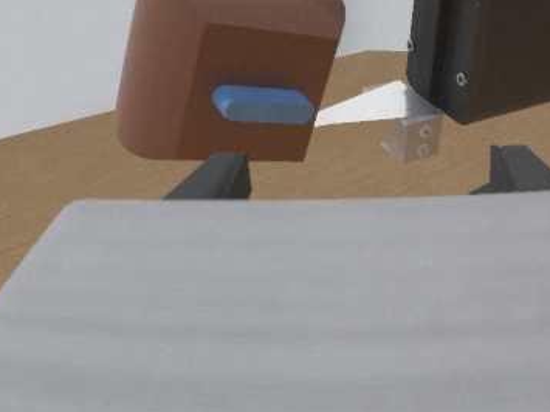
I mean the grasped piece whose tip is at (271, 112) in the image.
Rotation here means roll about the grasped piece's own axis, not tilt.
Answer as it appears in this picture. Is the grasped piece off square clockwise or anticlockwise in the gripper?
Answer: clockwise
